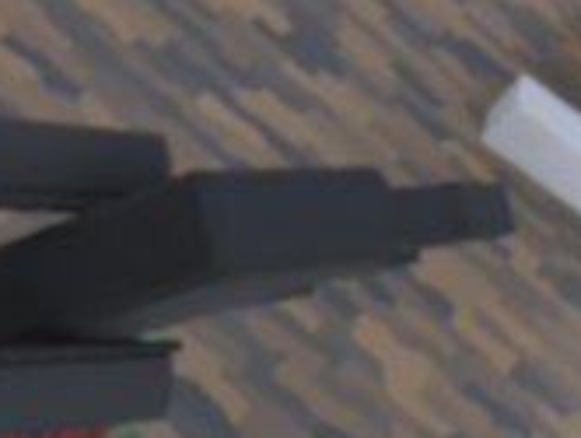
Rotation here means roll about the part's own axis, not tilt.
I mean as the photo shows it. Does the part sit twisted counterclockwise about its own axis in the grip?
Yes
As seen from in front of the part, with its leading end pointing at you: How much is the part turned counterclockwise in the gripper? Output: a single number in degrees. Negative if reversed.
-13
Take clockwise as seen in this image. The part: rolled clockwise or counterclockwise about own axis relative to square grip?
Counterclockwise
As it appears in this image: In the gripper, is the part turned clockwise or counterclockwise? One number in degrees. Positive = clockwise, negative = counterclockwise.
-13
